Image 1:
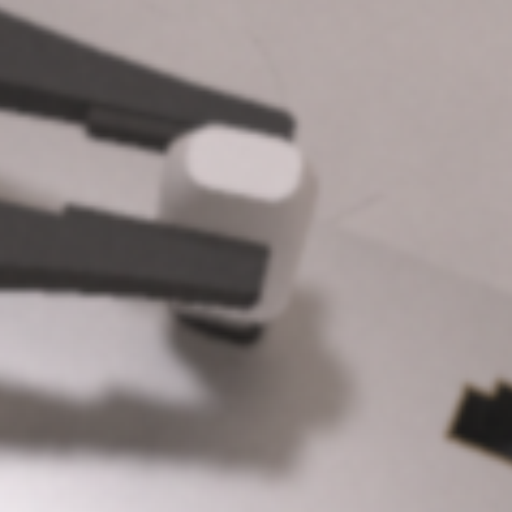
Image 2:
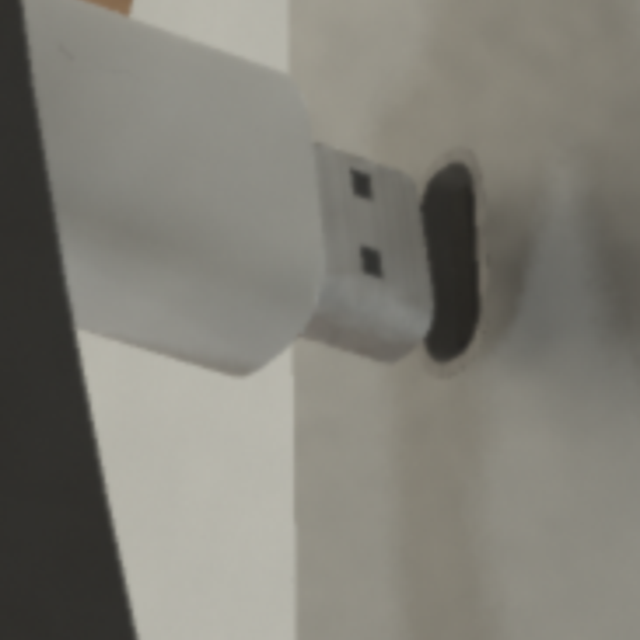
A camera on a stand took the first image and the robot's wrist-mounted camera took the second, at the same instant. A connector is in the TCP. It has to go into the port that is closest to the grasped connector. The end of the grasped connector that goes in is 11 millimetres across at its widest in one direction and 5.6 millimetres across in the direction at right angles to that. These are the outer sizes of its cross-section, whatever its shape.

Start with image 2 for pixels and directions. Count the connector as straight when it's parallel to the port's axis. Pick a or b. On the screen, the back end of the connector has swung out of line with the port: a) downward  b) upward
b
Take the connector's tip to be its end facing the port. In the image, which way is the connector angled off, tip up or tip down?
Tip down
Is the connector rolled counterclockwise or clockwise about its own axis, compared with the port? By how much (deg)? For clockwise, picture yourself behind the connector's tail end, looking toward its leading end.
11.3 deg counterclockwise
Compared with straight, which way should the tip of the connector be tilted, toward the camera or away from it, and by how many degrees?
Toward the camera, 4.6°
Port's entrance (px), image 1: x=220, y=315
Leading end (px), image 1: x=215, y=300
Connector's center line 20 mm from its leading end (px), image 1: x=227, y=242
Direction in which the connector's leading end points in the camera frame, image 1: [0.01, 0.40, 0.92]
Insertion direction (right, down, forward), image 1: [0.00, 0.50, 0.87]
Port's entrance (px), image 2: x=449, y=261
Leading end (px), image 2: x=397, y=267
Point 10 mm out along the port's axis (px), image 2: x=291, y=224
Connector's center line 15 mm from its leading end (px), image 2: x=170, y=191
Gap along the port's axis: 3.2 mm
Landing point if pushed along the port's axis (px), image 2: x=448, y=279
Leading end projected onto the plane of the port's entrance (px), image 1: x=213, y=311
